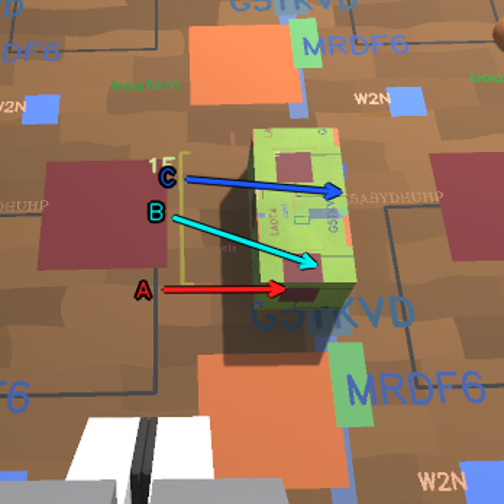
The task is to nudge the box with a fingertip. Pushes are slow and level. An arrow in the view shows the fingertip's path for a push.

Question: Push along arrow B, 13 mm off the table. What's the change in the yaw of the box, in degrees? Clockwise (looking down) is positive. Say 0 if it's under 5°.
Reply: -47
